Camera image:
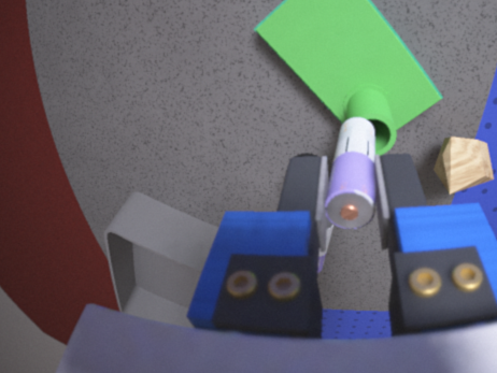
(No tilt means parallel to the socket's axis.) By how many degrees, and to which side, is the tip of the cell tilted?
4° to the right
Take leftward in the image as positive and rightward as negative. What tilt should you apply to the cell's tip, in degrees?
4°
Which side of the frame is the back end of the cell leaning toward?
Left
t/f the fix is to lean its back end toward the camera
false
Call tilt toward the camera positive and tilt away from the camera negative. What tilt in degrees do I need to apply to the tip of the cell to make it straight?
+3°
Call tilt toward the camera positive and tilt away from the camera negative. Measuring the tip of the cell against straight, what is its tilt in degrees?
-3°
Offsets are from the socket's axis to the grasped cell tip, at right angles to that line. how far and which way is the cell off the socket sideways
5.9 mm left
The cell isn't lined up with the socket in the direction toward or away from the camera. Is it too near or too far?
Too near
